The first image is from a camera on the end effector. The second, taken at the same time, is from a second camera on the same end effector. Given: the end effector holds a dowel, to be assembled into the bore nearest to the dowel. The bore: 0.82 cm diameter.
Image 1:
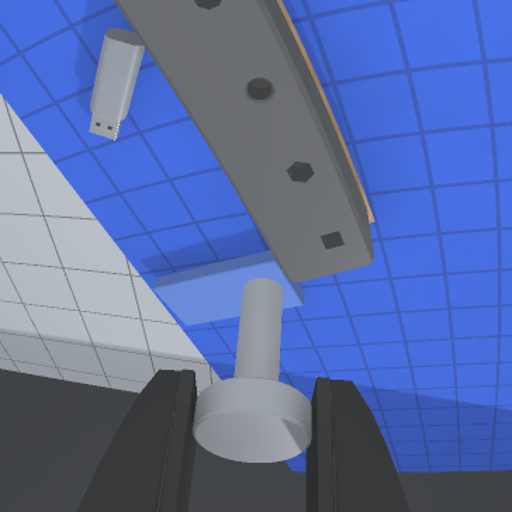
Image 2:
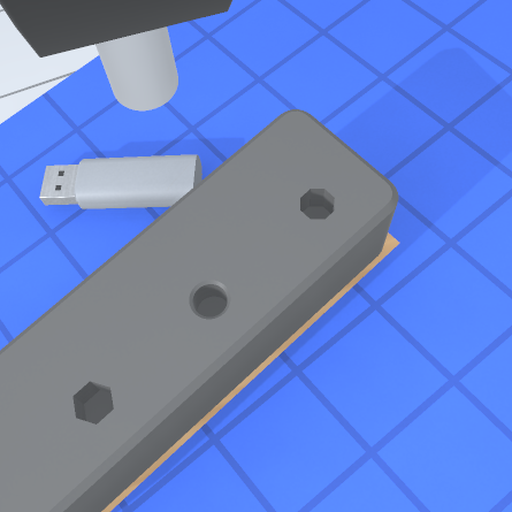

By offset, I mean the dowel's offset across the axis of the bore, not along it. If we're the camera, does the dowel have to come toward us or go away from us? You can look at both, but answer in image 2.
away from us

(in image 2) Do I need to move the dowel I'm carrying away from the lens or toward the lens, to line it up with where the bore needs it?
I need to move it away from the lens.

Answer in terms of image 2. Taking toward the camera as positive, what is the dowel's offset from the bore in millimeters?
4 mm
